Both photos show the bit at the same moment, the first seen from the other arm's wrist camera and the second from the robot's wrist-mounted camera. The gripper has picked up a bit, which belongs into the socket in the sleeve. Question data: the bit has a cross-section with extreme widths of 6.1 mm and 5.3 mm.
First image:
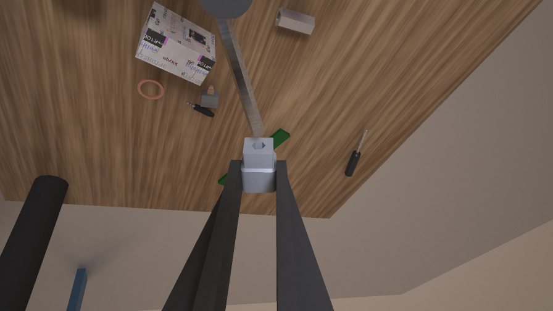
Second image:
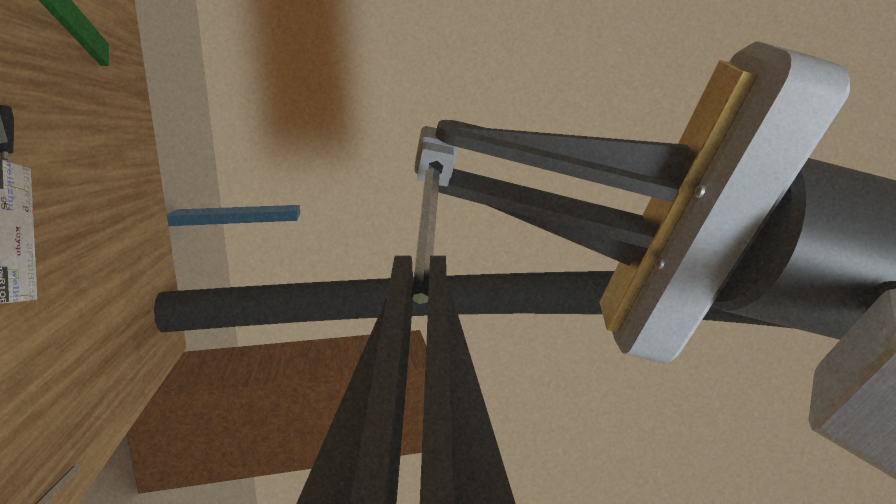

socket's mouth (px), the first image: (258, 145)
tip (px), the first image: (258, 133)
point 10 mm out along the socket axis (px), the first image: (258, 127)
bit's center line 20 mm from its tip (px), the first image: (245, 93)
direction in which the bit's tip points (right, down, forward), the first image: [0.22, 0.76, 0.62]
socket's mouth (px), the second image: (435, 168)
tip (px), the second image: (432, 173)
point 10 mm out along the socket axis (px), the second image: (435, 178)
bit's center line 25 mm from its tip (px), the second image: (428, 217)
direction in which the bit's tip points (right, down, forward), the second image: [0.04, -0.72, 0.70]
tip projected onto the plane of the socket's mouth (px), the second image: (432, 167)
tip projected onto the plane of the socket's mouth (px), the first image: (258, 143)
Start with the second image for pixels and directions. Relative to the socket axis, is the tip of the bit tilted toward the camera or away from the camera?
toward
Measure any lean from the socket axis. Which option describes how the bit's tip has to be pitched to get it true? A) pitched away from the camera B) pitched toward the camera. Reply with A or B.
A
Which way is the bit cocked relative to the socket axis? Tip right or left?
right
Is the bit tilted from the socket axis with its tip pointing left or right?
right
